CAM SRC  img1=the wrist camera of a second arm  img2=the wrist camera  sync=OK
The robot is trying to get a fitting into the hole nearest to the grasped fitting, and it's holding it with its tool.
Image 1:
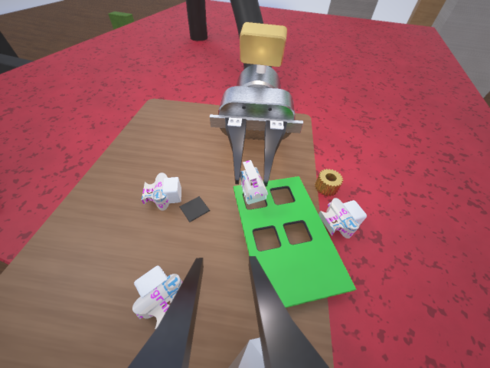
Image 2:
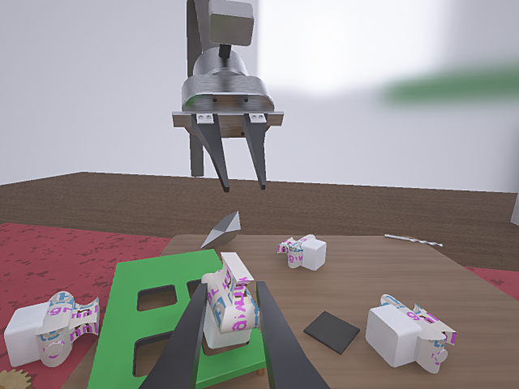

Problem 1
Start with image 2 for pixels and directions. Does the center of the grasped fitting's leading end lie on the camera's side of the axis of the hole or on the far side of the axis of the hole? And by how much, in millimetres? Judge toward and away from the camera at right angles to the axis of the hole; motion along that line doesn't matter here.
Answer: Camera's side, 3 mm
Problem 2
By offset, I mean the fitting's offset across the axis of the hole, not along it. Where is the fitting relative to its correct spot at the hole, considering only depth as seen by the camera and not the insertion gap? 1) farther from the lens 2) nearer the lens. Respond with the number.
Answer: 2
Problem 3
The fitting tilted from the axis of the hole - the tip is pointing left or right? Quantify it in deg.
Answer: Left, 10 degrees
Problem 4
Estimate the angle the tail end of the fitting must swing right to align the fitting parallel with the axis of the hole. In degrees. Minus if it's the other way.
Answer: -10
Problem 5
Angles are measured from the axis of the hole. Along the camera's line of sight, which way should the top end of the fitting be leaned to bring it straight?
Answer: Away from the camera
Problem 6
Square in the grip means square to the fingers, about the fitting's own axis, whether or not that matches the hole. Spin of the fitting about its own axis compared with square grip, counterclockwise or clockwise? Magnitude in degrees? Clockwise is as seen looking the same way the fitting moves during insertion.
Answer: Counterclockwise, 19 degrees
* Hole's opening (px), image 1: (254, 199)
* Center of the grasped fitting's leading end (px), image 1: (254, 194)
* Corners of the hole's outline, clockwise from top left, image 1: (242, 193), (262, 190), (267, 206), (247, 209)
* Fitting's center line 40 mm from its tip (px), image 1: (250, 169)
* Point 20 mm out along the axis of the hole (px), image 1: (255, 188)
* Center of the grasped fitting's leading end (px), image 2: (223, 329)
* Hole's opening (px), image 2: (222, 333)
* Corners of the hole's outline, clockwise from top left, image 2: (197, 325), (236, 315), (249, 343), (205, 356)
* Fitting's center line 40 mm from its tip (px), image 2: (236, 265)
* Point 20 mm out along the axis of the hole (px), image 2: (222, 303)
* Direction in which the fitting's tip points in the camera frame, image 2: [-0.19, 0.95, 0.24]
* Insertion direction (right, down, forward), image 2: [-0.02, 0.97, 0.23]
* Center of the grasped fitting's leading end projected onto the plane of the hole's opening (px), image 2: (223, 337)
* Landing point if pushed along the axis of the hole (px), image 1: (254, 197)
